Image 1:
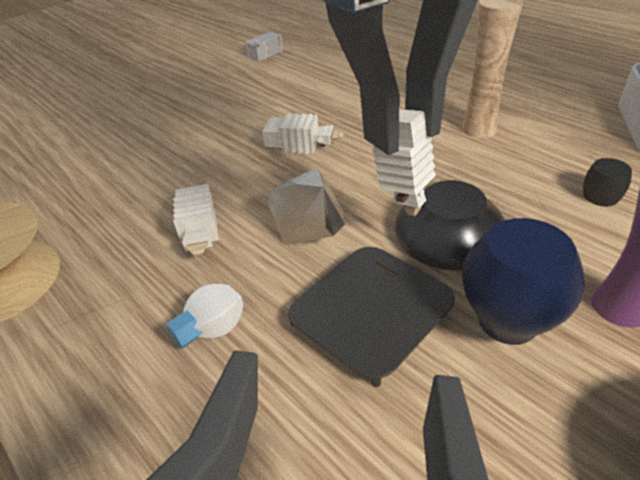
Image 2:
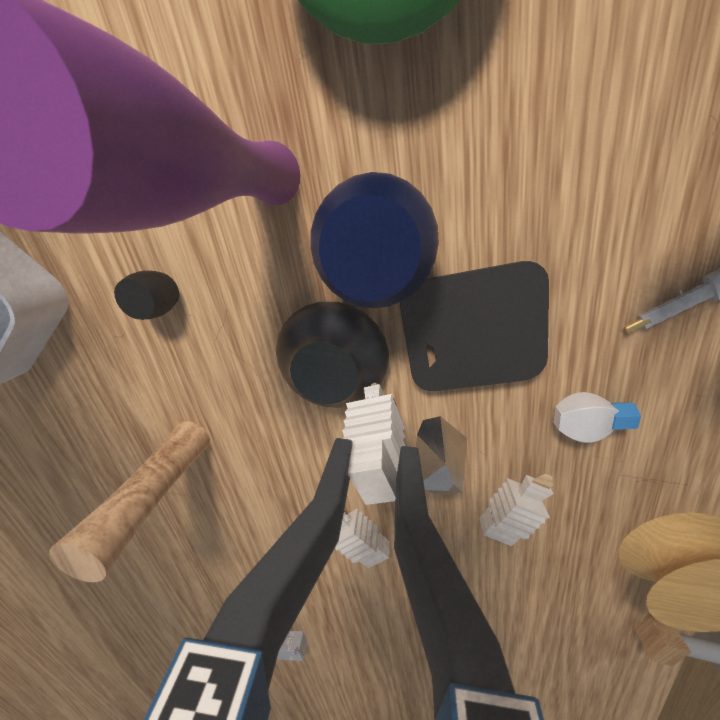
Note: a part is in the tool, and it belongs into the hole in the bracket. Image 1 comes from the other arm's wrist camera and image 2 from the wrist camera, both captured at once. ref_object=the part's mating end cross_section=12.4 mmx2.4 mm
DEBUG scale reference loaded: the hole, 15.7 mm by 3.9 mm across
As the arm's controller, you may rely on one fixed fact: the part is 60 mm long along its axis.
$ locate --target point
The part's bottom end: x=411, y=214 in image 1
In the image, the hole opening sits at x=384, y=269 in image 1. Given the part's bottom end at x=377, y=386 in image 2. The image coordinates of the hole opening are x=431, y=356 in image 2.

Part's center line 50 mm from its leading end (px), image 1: x=400, y=133
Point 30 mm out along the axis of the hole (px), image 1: x=386, y=228
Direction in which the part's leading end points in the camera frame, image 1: [0.21, 0.80, 0.56]
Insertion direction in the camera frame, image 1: [0.06, 0.74, 0.67]
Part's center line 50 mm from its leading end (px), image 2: x=373, y=465
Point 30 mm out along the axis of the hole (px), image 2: x=435, y=382
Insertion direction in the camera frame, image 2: [0.12, -0.43, 0.90]
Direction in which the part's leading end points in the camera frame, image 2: [0.07, -0.59, 0.81]
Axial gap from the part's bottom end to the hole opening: 17 mm
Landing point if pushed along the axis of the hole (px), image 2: x=379, y=371
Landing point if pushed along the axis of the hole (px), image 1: x=409, y=237
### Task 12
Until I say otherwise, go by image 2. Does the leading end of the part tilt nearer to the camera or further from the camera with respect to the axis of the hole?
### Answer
Nearer
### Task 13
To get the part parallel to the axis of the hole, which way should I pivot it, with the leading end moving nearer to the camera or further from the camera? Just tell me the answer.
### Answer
Further
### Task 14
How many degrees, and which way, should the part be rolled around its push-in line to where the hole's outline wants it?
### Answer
6° clockwise.
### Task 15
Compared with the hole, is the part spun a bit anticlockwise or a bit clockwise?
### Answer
anticlockwise
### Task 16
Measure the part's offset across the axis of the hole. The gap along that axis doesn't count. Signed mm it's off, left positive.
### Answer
29 mm
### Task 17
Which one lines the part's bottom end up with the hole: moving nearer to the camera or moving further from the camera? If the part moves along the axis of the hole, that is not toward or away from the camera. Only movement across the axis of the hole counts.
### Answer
Nearer
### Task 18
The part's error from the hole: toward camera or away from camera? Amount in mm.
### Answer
Away from camera, 10 mm.
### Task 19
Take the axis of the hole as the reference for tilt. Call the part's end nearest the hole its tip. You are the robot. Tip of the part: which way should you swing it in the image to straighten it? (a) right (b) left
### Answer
a
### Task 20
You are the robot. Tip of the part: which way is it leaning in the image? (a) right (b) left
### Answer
b
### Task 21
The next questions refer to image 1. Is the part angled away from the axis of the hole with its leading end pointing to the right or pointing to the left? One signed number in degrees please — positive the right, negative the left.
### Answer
+10
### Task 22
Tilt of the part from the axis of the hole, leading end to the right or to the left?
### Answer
Right
